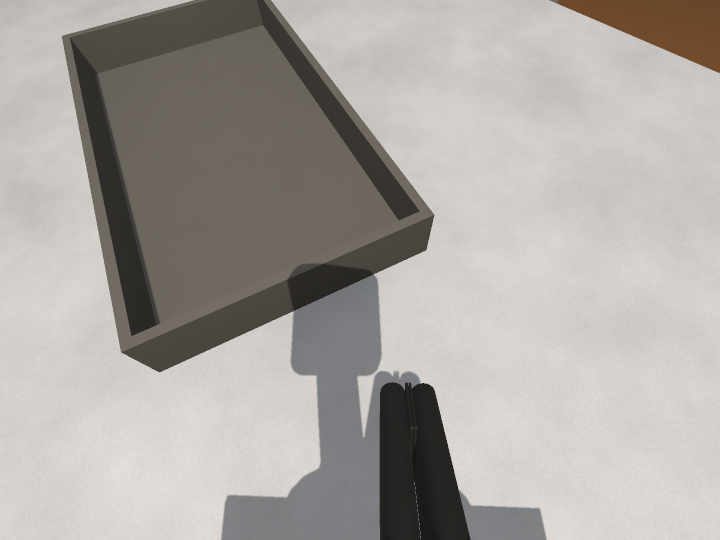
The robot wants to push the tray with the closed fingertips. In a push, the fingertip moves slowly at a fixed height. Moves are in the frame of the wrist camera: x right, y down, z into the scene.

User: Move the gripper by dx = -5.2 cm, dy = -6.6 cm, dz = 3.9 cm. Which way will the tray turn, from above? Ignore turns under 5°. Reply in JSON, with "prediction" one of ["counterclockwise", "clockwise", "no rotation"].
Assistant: {"prediction": "no rotation"}

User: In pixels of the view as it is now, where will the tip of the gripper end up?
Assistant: (270, 217)

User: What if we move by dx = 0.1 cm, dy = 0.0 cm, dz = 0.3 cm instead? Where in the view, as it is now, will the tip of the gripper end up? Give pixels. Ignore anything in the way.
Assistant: (410, 407)

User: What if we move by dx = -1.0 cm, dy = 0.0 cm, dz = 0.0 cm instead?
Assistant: (375, 411)

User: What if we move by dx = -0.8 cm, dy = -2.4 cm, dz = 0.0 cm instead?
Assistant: (381, 334)

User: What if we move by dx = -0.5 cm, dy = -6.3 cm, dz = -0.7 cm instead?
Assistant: (392, 204)
